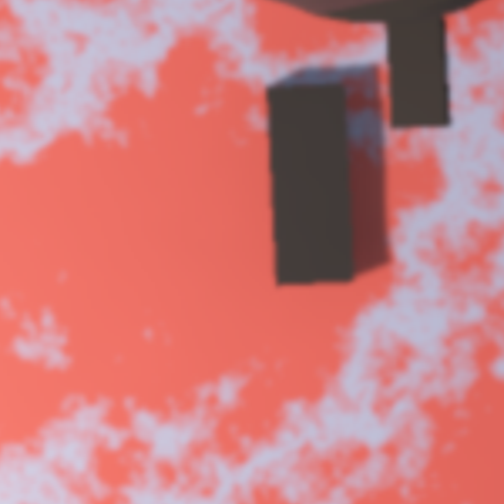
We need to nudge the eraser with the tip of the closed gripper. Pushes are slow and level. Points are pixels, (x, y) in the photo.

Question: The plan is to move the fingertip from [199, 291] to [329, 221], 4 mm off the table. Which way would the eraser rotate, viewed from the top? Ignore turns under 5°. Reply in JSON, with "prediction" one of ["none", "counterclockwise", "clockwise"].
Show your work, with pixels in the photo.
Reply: In the photo, it goes mostly right.
The center of mass is at [310, 183].
The push's line passes below the center of mass.
Pushing right, below the center of mass, turns it counterclockwise.
Answer: {"prediction": "counterclockwise"}
